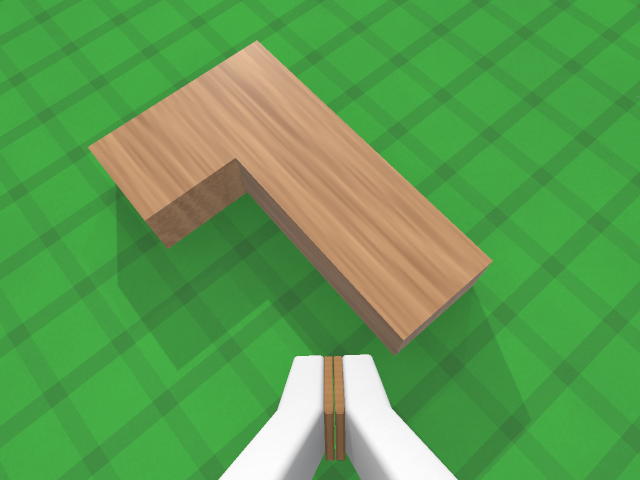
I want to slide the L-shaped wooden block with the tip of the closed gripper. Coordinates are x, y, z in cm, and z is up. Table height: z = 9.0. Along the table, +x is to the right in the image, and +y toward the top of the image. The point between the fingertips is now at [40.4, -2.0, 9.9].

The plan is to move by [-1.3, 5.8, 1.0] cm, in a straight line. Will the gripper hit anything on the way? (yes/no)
yes
